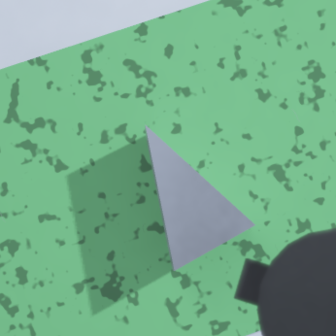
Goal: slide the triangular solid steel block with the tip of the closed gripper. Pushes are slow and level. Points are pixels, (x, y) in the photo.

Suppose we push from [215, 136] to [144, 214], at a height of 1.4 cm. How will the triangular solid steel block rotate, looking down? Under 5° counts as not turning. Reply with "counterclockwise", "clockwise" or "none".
counterclockwise
